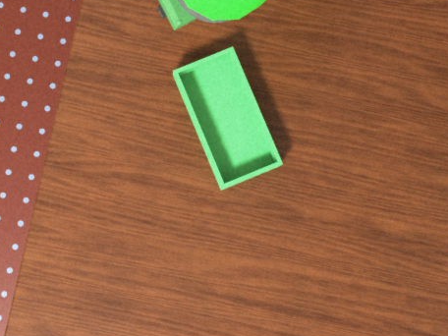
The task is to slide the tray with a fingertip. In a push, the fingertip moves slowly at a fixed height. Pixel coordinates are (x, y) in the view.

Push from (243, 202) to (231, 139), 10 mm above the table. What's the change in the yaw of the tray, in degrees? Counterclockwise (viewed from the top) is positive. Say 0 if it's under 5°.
0
